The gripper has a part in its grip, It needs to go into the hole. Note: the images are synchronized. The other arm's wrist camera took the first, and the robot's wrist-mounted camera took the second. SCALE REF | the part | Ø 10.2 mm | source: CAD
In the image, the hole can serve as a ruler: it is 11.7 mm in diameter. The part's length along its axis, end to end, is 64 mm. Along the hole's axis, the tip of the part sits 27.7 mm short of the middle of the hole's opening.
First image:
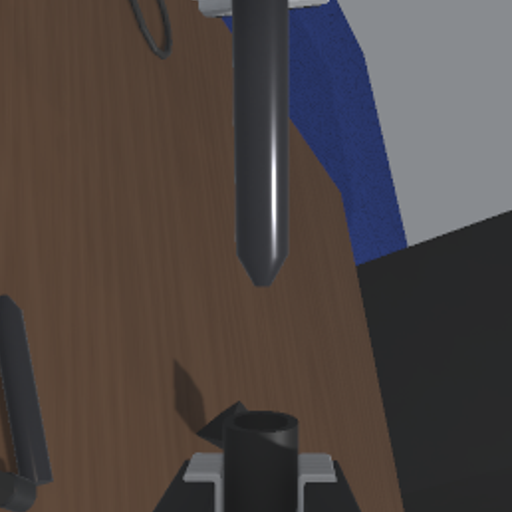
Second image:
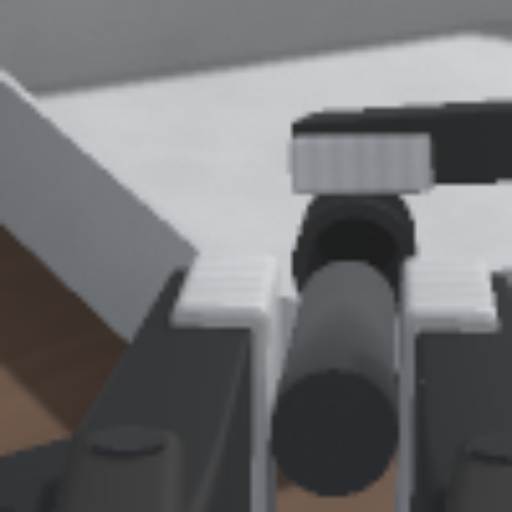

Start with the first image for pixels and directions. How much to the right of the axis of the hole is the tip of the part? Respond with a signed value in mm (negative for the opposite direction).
0.3
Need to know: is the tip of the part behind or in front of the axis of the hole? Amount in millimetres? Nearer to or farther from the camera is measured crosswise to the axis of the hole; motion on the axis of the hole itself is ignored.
Behind, 0.2 mm
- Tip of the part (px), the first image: (262, 285)
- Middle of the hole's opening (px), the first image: (260, 421)
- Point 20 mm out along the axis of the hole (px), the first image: (261, 324)
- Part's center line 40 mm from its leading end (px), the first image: (260, 66)
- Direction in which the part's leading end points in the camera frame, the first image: [0.00, 0.96, 0.28]
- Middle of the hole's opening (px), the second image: (354, 265)
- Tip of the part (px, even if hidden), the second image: (348, 298)
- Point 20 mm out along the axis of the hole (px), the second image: (352, 290)
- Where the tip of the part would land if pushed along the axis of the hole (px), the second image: (352, 263)
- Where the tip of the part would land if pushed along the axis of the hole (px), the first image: (262, 421)
